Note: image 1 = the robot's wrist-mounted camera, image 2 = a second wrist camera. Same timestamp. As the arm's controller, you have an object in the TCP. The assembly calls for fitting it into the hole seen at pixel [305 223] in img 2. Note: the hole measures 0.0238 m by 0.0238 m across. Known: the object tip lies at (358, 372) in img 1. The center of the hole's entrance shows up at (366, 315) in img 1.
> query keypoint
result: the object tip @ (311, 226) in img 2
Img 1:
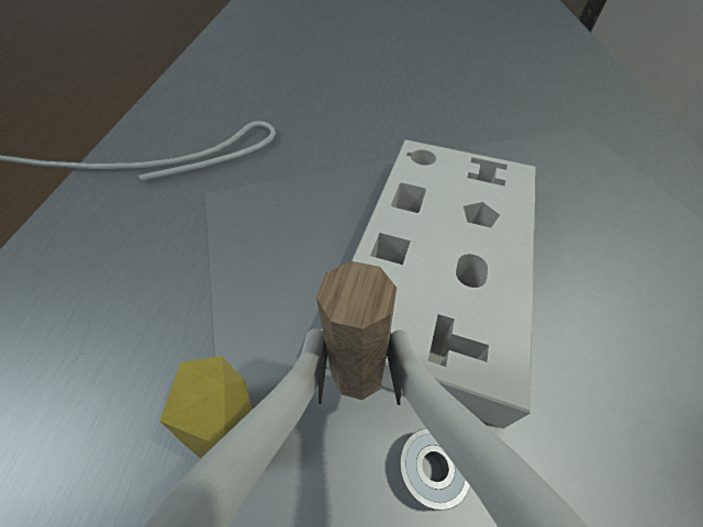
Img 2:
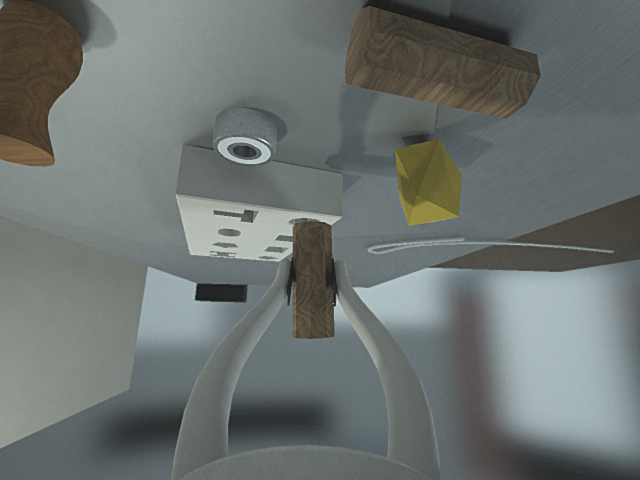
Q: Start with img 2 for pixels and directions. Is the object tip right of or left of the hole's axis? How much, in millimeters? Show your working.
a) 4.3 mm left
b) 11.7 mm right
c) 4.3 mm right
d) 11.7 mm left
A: Leading end at (311, 226), hole at (305, 223)
Gap along the axis ≈ 12.7 mm
Pushed straight in, it lands at (312, 207)
Its miss has a component of 6.3 px right
Scale that way ≈ 1.46 px/mm
Offset = 6.3 / 1.46 = 4.3 mm
=> c
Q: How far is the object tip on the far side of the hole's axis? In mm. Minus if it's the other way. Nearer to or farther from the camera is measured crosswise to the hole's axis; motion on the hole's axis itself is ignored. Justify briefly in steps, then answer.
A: Img 2: leading end at (311, 226), hole at (305, 223)
Img 1: leading end at (358, 372), hole at (366, 315)
Let g be the gap along the axis, d the offset away from img 2's camera, and s the offset to the right in img 2
s ≈ 4.3 mm
In img 2 it looks 1.7 mm out along the axis: 0.96 g + 0.29 d = 1.7
In img 1 it looks -25.6 mm out along the axis: 0.48 g + 0.87 d - 0.08 s = -25.6
Solving: g = 12.6 mm, d = -36.0 mm
=> -36.0
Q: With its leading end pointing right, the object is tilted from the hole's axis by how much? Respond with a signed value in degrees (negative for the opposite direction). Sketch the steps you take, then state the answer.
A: Leading end at (311, 226)
50 mm back along its center line: (313, 309)
If it were straight, that would be at (309, 309)
The difference has a component of 3.3 px right
At about 1.73 px/mm, that's 3.3 / 1.73 = 1.9 mm
Its tail end leans asin(1.9 / 50) = 2° that way, so its leading end points left
=> -2
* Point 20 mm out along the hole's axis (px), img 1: (368, 295)
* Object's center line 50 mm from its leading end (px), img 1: (357, 317)
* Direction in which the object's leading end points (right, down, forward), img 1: [0.02, 0.62, 0.78]
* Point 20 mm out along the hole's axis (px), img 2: (304, 250)
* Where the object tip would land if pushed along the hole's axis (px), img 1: (357, 381)
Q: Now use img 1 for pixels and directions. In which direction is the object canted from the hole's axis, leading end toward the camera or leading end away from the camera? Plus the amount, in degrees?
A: Toward, 1°
